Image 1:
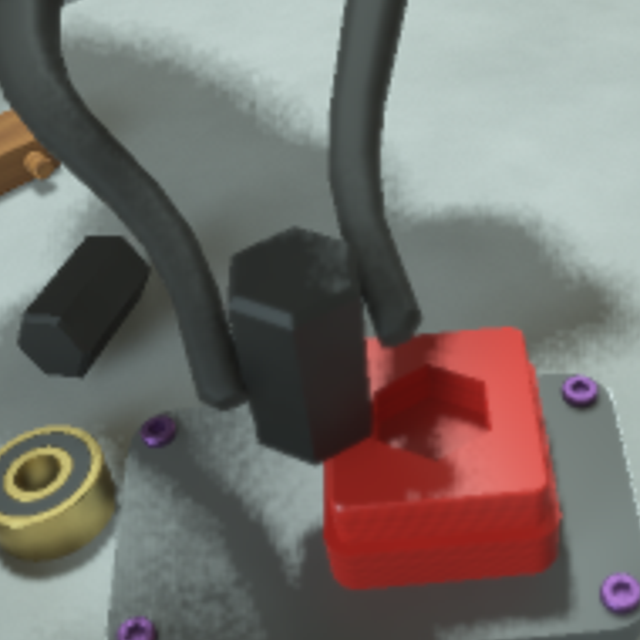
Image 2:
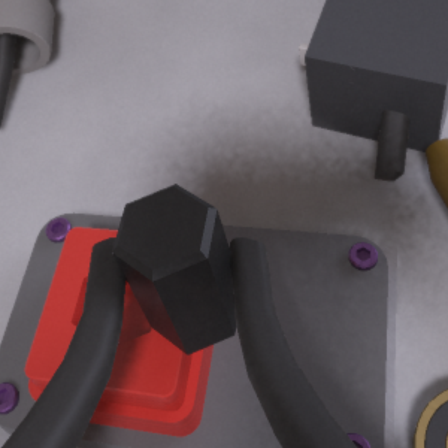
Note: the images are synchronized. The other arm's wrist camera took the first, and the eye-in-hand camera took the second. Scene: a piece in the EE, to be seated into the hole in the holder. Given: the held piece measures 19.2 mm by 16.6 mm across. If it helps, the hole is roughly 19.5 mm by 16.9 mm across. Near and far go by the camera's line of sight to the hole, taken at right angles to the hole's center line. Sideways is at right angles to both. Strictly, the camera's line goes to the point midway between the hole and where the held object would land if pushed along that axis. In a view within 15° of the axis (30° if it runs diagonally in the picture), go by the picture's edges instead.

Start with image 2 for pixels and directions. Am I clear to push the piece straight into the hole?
No. Tilt the piece's back end 3° toward the viewer, pivoting on its tip. Shift the piece 14 mm to the left and 10 mm away from the viewer. Then push it straight in.
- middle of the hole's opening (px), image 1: (431, 410)
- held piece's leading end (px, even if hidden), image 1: (316, 419)
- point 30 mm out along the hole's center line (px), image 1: (418, 254)
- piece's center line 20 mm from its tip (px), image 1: (301, 325)
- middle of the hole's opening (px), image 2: (116, 303)
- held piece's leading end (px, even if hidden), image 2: (198, 310)
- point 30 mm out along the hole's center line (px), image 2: (74, 230)
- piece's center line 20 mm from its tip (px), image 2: (176, 258)
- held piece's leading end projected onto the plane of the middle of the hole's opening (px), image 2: (198, 312)
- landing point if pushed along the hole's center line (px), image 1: (316, 421)
